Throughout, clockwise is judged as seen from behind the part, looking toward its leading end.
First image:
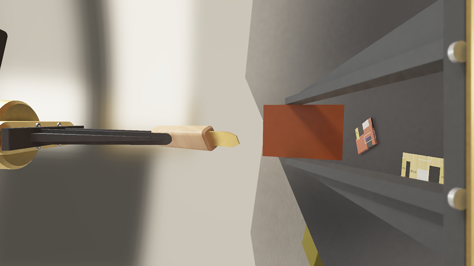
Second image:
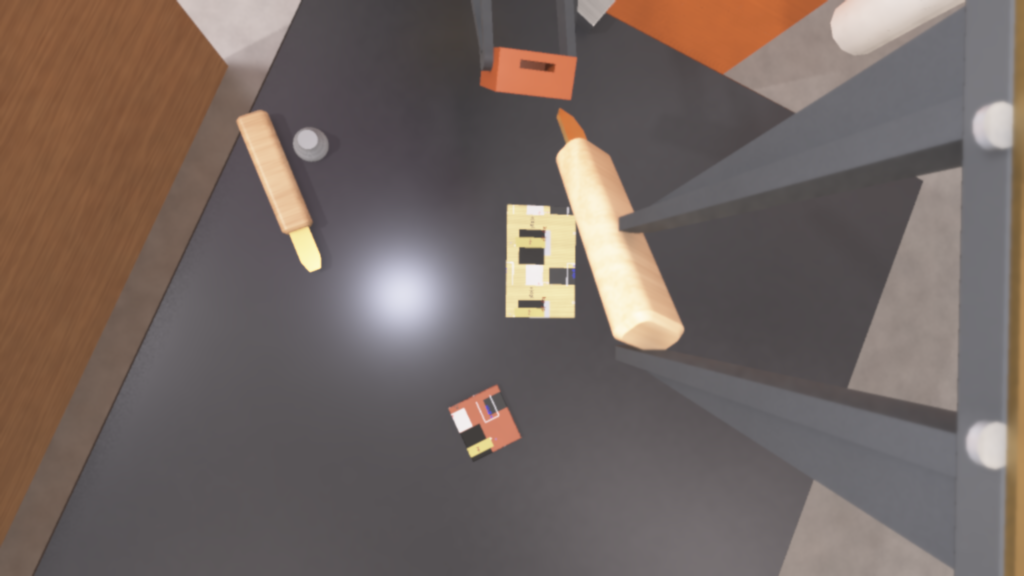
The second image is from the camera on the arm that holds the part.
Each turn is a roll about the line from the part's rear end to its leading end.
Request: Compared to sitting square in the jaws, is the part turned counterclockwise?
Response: no
